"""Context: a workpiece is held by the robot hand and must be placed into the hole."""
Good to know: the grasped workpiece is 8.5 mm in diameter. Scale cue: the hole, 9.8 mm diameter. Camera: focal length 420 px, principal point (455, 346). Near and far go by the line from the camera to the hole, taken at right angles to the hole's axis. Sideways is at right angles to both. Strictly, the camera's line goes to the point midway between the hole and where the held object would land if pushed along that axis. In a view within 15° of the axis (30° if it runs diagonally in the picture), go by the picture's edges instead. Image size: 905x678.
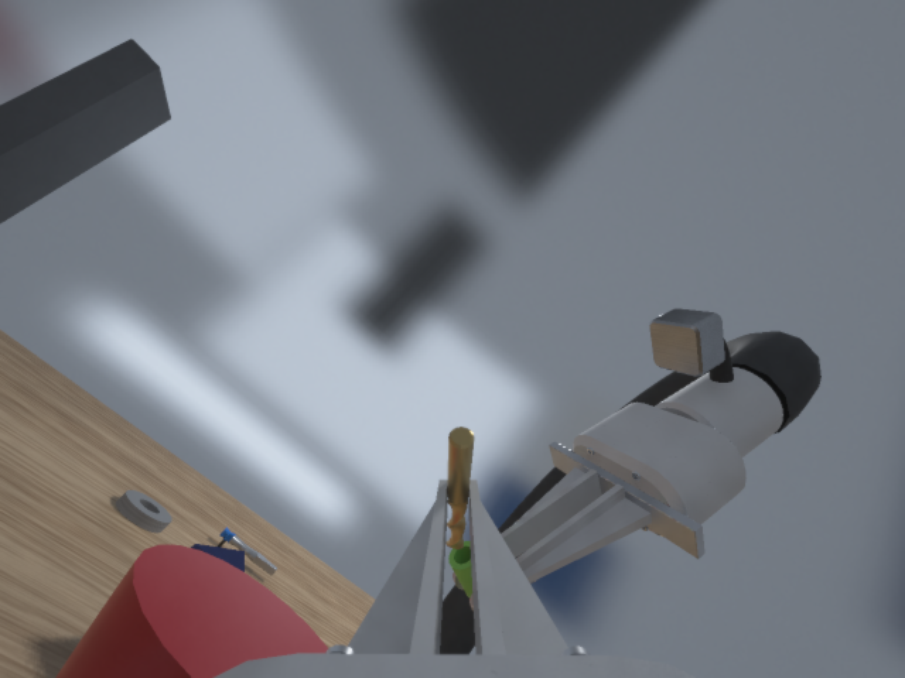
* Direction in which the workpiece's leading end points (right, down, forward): [-0.03, 0.72, 0.69]
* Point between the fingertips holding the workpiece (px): (458, 492)

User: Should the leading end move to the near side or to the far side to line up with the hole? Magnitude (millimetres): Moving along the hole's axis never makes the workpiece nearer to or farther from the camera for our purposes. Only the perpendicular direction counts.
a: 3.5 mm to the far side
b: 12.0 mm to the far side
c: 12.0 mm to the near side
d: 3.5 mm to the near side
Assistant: a

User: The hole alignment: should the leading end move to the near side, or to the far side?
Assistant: Far side

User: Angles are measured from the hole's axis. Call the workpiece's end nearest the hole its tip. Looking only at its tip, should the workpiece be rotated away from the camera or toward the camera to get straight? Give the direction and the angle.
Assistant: Toward the camera, 27°

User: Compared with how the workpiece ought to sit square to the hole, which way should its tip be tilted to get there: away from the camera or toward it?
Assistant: Toward it
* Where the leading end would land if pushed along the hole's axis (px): (463, 561)
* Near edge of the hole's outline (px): (467, 561)
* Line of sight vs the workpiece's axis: 21°
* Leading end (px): (454, 544)
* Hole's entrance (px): (463, 554)
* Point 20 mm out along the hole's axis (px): (448, 526)

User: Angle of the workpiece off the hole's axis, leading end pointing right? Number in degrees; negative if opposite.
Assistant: -12

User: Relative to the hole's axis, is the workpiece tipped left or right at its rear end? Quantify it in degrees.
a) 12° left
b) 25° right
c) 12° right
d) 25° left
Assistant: c
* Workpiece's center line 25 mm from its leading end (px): (456, 521)
